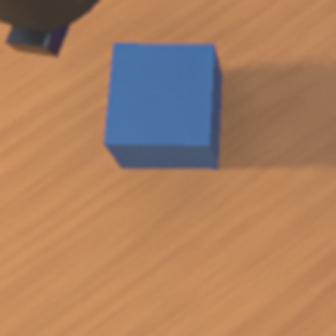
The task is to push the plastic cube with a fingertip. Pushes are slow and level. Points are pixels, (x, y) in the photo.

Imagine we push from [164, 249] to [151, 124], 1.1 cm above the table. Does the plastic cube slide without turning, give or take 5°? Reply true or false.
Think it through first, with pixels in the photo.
In the photo, it goes mostly up.
The center of mass is at [166, 107]. Projected to the push's height, it's at [168, 112].
The push's line passes left of the center of mass.
Pushing up, left of the center of mass, turns it clockwise.
Answer: false
